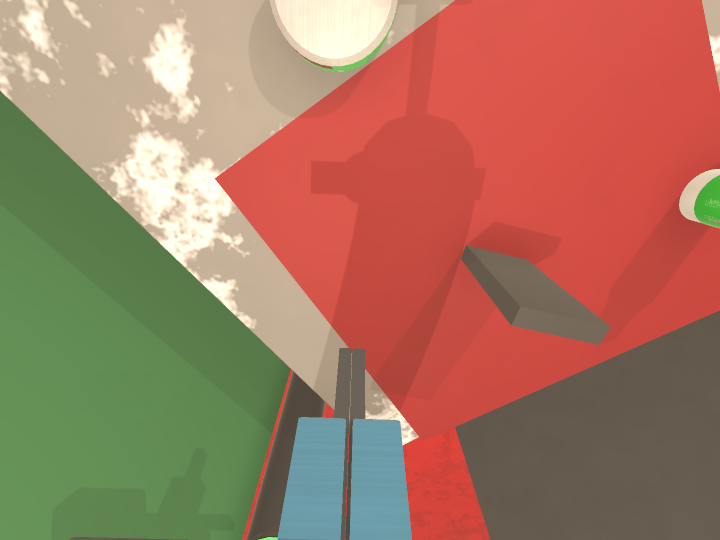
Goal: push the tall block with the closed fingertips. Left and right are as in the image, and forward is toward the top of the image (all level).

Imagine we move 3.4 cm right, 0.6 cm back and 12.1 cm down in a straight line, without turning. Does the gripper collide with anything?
No
